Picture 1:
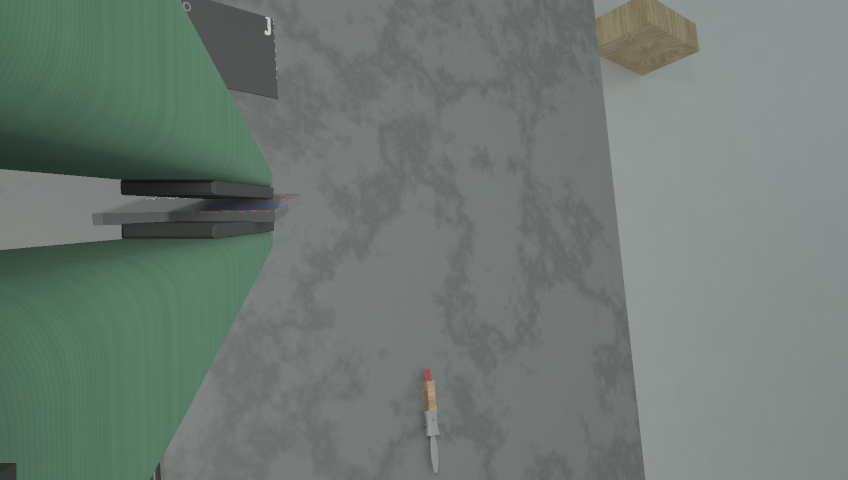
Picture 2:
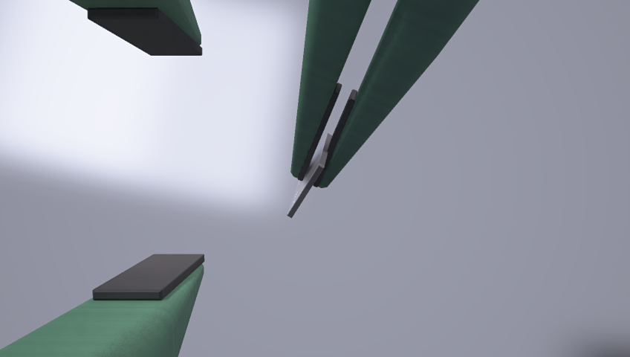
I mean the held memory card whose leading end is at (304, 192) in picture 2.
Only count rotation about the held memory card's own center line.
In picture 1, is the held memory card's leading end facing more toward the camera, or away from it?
Away
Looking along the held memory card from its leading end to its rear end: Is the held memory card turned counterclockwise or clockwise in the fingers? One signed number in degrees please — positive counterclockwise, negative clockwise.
-8.2
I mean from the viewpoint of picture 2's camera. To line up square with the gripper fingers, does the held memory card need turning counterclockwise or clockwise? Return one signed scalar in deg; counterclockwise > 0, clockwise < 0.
8.2
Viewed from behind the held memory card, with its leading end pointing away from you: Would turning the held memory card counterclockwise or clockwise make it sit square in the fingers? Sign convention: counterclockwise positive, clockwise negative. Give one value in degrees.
-8.2
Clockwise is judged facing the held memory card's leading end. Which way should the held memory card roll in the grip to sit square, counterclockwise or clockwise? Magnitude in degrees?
Counterclockwise, 8.2 degrees
